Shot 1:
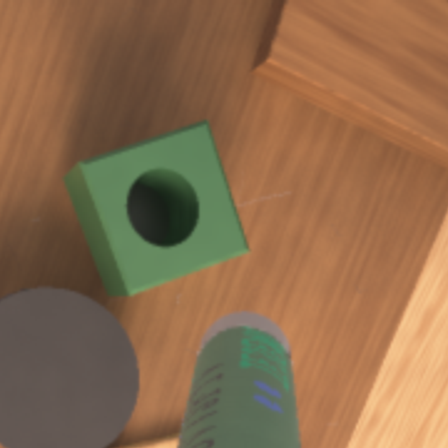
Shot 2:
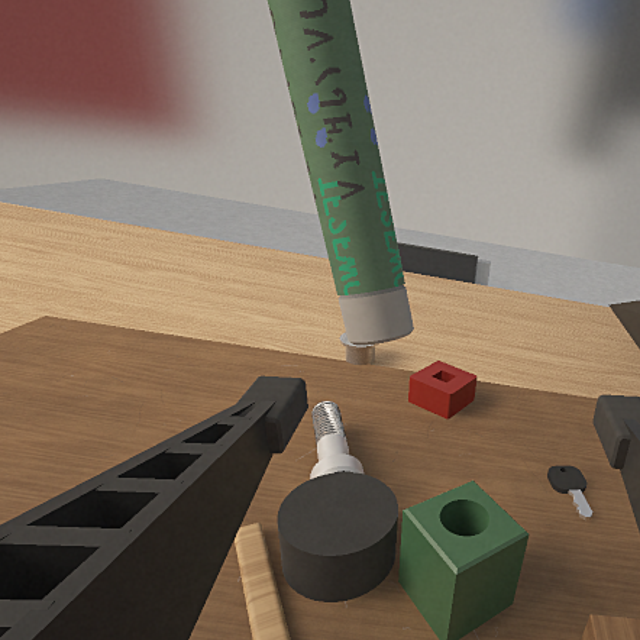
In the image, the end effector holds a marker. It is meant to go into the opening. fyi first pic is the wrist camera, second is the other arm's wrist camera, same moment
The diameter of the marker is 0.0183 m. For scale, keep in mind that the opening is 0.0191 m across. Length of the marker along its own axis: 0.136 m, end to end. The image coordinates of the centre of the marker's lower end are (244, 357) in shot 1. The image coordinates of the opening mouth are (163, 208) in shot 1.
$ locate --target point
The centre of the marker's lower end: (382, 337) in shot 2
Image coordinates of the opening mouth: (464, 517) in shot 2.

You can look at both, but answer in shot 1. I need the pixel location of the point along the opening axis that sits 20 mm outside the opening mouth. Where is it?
(179, 201)
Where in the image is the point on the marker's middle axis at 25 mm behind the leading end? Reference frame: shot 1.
(242, 393)
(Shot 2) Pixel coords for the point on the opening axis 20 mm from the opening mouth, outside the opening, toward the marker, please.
(470, 476)
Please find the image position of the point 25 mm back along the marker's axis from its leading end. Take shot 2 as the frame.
(362, 246)
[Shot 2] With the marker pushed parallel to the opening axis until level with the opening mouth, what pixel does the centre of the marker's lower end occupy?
(376, 532)
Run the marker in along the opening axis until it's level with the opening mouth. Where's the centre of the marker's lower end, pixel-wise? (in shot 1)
(169, 340)
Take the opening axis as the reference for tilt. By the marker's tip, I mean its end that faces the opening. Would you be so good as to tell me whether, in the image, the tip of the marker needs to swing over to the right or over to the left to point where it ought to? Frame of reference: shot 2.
It needs to swing 15° over to the left.
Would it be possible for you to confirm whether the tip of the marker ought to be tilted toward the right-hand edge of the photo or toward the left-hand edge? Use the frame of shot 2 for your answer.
It ought to be tilted toward the left-hand edge.
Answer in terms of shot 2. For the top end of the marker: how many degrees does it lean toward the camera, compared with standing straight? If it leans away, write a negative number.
-13°
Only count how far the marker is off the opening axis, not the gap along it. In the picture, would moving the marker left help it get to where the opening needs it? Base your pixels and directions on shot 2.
No
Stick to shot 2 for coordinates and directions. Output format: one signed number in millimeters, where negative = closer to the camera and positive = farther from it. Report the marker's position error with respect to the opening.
-10
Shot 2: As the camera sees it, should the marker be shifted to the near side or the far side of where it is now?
the far side
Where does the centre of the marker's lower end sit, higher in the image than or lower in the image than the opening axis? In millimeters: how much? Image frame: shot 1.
33 mm lower
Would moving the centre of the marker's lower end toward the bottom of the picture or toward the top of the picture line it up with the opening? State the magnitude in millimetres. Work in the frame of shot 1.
33 mm up
